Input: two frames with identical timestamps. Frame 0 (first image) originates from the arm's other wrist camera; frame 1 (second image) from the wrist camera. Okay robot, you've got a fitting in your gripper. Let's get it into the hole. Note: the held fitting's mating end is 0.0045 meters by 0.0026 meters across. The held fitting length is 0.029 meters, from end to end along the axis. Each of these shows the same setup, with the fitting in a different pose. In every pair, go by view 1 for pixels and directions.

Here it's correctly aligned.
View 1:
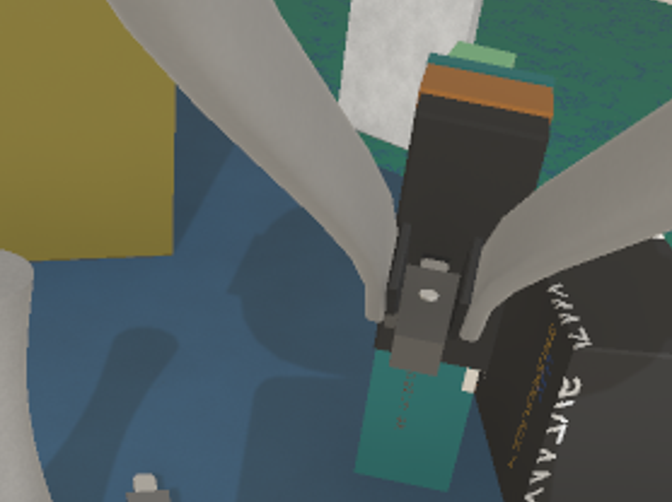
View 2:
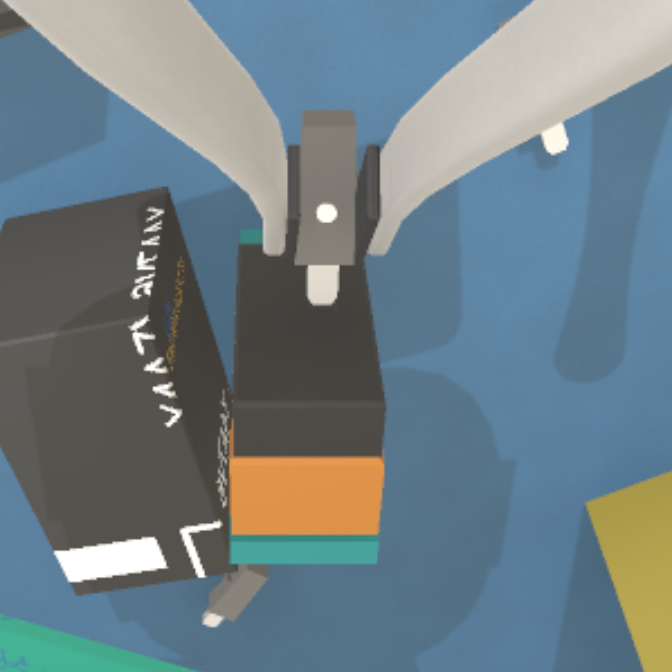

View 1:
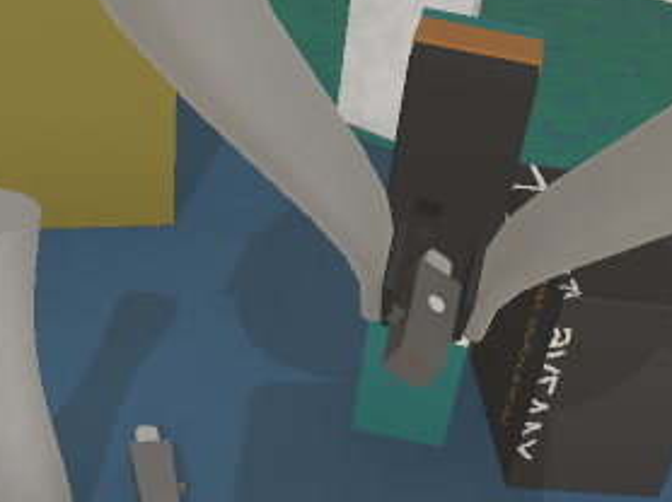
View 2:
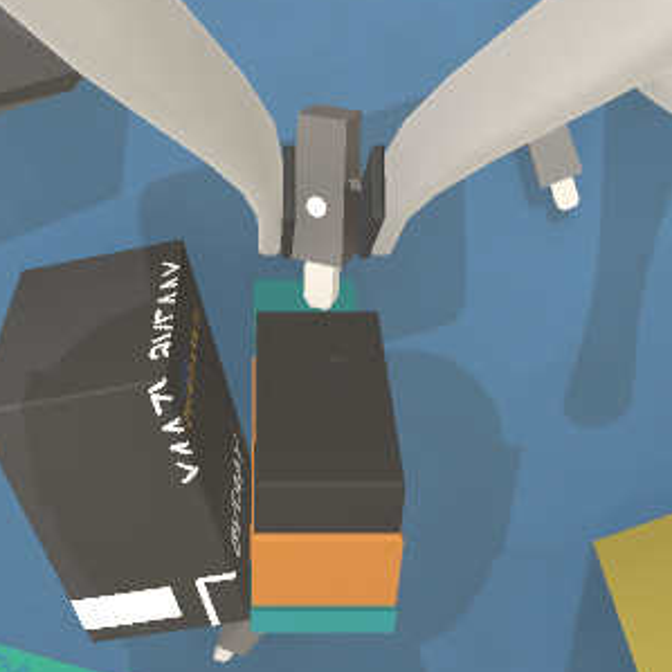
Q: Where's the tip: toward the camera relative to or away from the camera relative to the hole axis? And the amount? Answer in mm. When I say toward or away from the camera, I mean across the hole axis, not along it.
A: Away, 3.2 mm
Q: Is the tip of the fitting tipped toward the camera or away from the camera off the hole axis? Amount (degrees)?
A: Toward, 7°
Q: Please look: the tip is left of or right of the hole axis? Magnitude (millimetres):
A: Right, 3.2 mm
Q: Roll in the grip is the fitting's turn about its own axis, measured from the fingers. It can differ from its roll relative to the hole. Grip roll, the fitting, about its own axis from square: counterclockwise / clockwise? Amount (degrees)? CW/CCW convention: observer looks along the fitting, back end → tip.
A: Clockwise, 26°
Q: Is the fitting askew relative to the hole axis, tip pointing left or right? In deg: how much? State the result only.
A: Right, 1°
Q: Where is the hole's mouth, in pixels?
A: [428, 208]
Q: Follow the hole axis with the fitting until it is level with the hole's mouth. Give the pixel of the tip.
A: [443, 229]
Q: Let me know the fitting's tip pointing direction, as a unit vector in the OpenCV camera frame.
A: [0.18, -0.69, 0.70]
